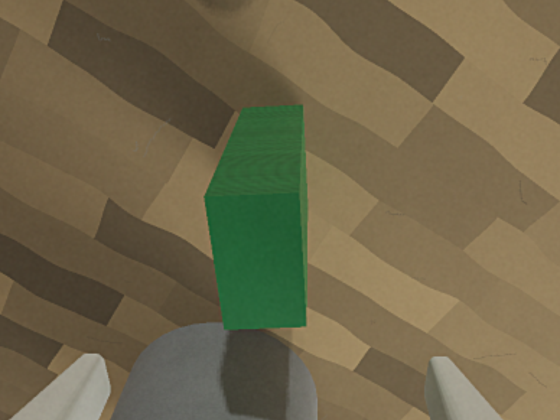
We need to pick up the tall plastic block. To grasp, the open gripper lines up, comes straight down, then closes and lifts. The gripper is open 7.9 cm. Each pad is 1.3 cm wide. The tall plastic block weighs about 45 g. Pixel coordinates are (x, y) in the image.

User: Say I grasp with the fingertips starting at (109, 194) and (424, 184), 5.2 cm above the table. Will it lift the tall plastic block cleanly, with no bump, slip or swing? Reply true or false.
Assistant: true
